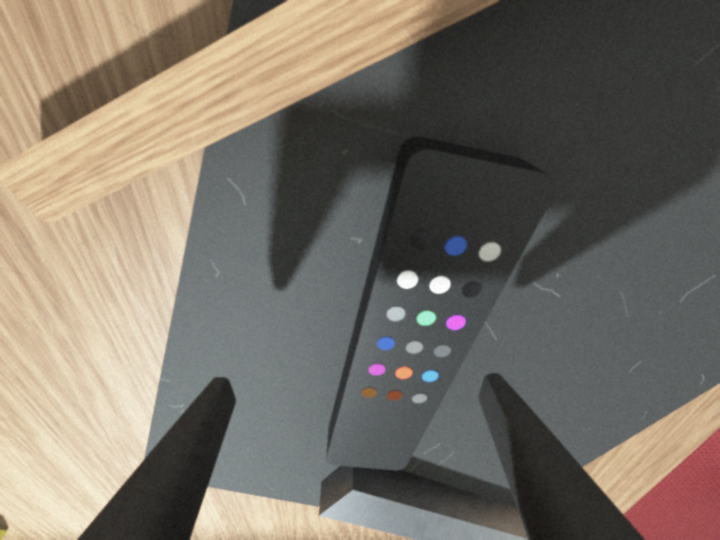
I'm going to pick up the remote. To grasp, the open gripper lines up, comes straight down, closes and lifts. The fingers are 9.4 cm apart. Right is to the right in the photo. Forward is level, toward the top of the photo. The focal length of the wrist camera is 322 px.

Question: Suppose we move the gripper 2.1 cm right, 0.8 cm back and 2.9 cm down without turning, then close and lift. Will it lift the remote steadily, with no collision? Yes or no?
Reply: Yes

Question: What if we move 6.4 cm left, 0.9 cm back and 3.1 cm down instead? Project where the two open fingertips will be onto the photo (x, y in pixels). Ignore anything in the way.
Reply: [119, 346] and [320, 343]
